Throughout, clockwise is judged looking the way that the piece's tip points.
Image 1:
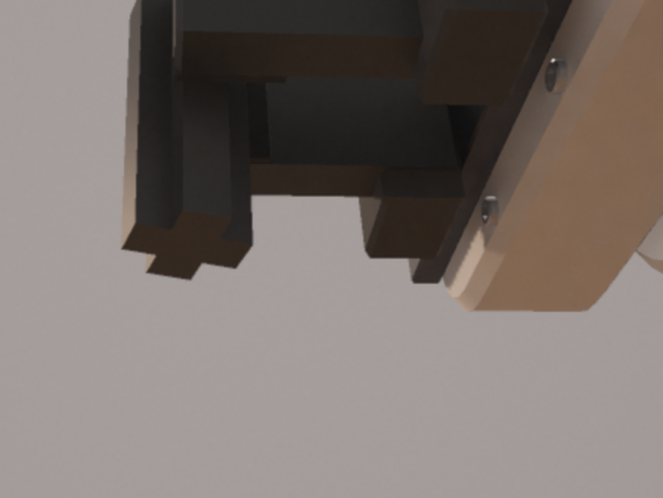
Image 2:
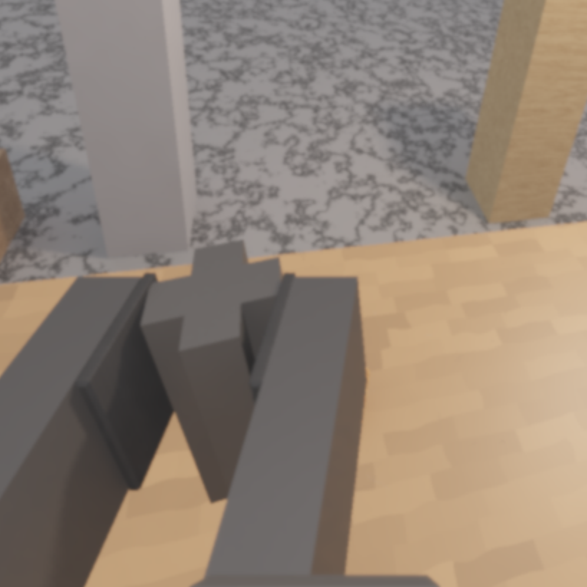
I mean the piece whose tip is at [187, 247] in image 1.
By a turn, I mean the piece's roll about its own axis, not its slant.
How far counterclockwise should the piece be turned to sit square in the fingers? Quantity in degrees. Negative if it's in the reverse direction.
-16

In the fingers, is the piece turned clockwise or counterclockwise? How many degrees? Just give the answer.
16° counterclockwise
